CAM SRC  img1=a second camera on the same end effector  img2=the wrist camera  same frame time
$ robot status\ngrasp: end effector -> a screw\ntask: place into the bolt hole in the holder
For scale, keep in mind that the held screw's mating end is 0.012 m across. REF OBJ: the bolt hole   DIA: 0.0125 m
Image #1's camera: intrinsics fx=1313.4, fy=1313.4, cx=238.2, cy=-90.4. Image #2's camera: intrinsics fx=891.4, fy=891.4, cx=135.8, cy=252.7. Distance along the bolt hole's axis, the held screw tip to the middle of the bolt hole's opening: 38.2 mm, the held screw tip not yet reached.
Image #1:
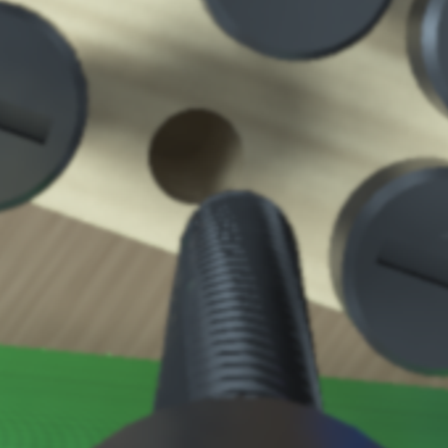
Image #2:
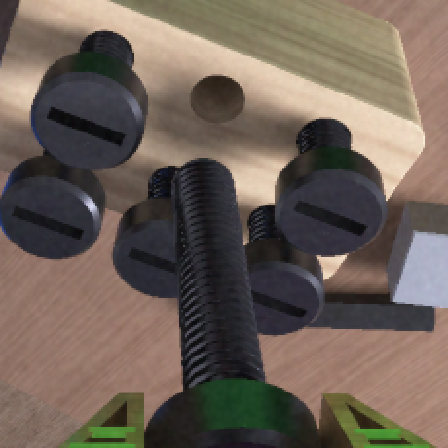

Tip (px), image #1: (238, 246)
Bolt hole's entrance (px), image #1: (196, 156)
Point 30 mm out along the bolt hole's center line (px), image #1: (217, 193)
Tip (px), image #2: (202, 183)
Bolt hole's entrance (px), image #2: (217, 99)
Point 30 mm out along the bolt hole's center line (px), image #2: (210, 176)
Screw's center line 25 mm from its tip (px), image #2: (210, 260)
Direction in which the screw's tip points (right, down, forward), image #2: [0.01, -0.58, 0.82]
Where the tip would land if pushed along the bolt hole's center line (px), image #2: (212, 83)
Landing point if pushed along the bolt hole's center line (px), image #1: (206, 188)
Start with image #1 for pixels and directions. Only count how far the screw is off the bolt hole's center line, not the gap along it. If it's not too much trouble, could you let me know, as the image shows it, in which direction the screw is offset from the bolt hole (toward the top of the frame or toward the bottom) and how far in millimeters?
Toward the bottom of the frame, 4.0 mm
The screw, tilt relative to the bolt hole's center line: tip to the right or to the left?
Right
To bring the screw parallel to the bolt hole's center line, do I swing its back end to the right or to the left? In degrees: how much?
6° right
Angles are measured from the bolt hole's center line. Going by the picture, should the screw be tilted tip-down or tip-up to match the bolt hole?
tip-down
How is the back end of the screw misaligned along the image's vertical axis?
Tilted down
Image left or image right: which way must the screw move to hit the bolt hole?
Image left
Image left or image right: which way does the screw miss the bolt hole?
Image right
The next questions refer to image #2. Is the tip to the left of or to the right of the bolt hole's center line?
Left
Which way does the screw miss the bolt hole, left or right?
left
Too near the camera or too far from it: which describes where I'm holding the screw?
Too near the camera.
